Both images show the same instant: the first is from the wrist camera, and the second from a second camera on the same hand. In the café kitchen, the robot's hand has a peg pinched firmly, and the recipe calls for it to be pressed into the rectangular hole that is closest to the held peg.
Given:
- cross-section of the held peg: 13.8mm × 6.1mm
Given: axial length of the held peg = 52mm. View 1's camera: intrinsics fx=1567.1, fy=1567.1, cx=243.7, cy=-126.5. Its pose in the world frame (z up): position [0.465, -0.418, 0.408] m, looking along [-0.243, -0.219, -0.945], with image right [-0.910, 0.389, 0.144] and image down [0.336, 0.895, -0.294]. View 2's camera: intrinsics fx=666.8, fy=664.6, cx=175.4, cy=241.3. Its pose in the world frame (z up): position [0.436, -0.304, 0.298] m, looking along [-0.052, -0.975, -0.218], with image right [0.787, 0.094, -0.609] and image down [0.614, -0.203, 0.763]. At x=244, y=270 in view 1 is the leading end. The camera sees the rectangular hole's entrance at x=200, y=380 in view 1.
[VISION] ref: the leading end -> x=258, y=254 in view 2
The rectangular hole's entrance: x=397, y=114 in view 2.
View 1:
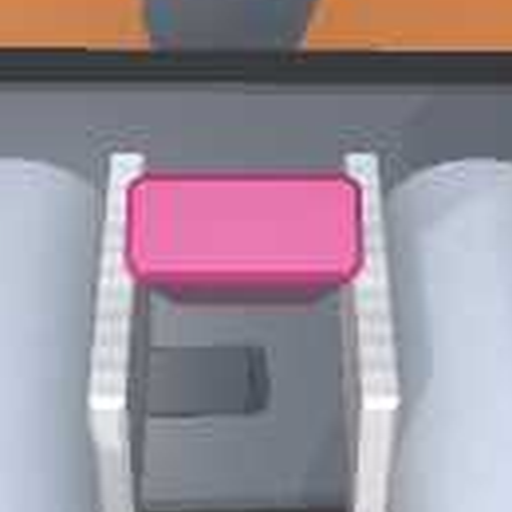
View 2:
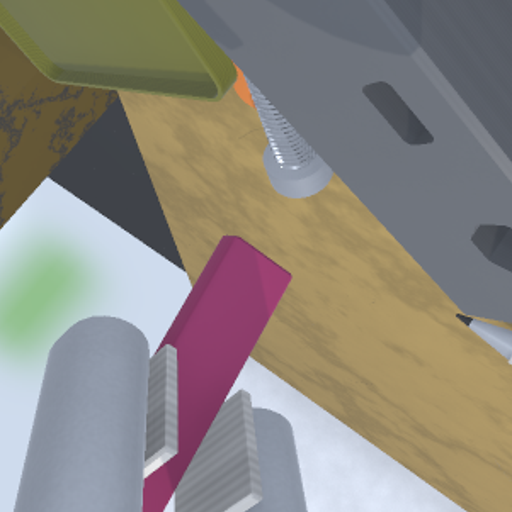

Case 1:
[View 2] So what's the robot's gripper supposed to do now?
Swing the peg's tail end 7.5 degrees left and 3.5 degrees towards the camera, pivoting on its leading end. Shift the peg 5 mm right and 9 mm towards the camera. Then slide it straight in.
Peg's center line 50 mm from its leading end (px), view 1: x=244, y=228
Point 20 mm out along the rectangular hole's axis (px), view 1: x=224, y=383
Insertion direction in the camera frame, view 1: [-0.14, 0.29, 0.94]
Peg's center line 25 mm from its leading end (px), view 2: x=187, y=380
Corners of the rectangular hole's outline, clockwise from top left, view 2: x=358, y=87, x=385, y=79, x=437, y=142, x=408, y=146
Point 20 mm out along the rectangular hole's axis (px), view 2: x=333, y=200
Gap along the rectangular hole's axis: 33 mm
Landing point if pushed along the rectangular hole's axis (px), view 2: x=360, y=120
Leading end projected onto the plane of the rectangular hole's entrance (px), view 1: x=201, y=286
